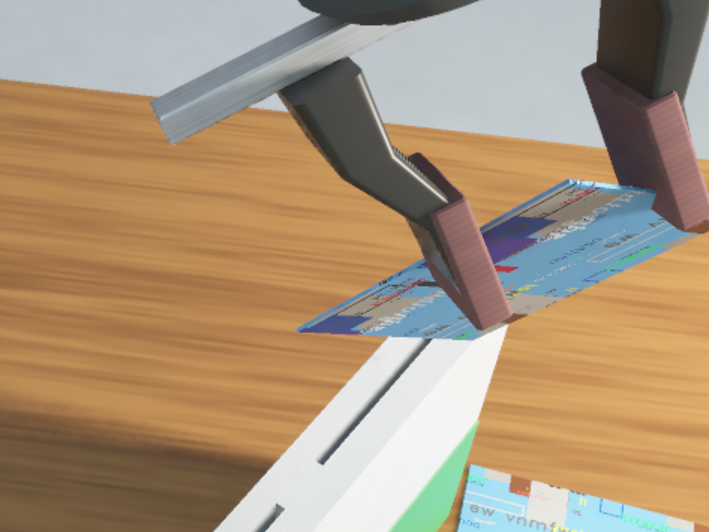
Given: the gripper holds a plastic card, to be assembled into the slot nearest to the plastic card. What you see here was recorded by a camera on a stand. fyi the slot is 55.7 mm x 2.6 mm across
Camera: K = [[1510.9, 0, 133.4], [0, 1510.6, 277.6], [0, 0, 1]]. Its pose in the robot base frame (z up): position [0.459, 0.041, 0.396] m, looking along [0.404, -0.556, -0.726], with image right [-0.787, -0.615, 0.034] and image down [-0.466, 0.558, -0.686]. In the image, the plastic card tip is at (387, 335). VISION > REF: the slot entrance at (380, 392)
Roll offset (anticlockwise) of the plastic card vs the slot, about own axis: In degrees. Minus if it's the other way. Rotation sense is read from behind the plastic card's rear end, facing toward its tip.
-38
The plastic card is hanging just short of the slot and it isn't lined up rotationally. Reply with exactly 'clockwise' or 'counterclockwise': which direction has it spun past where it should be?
clockwise
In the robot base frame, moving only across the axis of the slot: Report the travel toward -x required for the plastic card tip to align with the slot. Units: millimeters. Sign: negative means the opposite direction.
1.5
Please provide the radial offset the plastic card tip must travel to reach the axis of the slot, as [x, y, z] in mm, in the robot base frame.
[-1.5, 0.0, 0.0]
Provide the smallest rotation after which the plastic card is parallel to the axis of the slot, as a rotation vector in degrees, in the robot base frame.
[-3, 33, 0]
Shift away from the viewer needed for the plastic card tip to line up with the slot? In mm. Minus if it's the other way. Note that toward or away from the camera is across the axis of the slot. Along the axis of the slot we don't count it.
-0.6
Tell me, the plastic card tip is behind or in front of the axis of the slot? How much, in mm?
Behind, 0.6 mm
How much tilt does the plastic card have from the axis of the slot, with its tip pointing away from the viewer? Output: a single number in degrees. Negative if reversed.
10
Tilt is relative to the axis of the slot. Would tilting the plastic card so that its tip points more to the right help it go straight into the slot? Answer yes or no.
yes
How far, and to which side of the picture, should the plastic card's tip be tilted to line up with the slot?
32° to the right
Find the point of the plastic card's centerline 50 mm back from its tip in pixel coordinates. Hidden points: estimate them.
(536, 260)
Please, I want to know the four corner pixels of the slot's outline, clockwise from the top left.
(432, 324), (441, 329), (322, 465), (313, 460)
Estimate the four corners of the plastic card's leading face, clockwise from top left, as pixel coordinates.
(300, 328), (467, 337), (468, 340), (301, 332)
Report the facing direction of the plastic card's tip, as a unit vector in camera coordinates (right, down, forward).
[-0.50, 0.35, 0.80]
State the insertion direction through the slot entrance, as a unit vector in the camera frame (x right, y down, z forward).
[-0.03, 0.69, 0.73]
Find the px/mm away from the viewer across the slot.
3.1
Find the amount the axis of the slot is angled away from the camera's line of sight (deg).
40°
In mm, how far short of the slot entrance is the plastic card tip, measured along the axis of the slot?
20.3 mm
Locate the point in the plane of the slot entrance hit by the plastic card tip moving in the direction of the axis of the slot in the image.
(374, 389)
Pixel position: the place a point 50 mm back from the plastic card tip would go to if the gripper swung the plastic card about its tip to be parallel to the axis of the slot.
(424, 180)
